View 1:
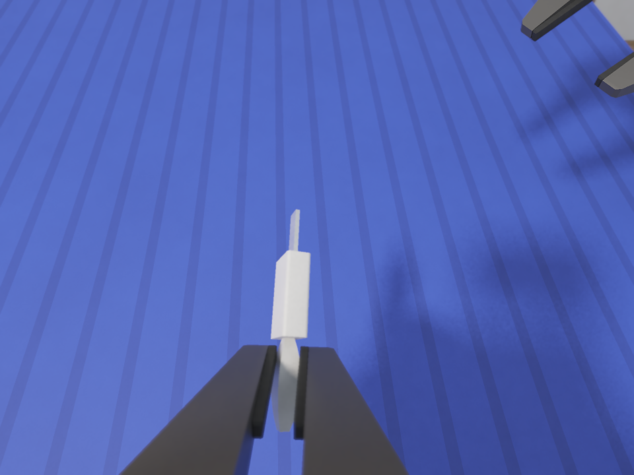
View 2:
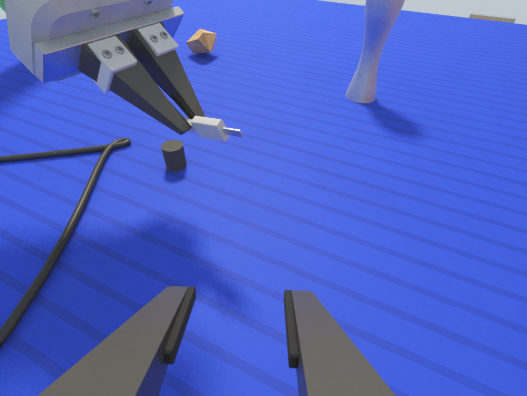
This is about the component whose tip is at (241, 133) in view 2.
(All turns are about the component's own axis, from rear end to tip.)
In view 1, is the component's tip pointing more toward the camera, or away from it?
away
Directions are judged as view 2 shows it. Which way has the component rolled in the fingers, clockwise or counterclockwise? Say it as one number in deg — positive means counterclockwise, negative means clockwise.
19
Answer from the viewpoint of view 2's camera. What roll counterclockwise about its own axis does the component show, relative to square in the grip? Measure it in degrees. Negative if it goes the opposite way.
19
